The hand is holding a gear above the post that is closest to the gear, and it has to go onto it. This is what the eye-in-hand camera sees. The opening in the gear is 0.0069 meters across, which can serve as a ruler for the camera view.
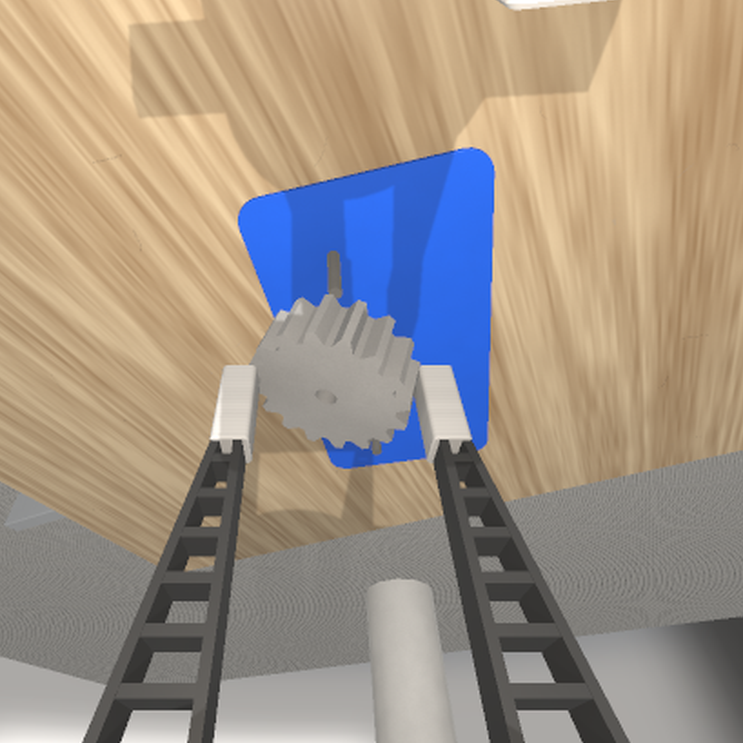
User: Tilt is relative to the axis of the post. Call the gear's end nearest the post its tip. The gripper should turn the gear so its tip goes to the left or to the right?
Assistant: So the tip goes to the left.
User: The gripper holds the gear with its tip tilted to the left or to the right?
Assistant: The tip is tilted to the right.
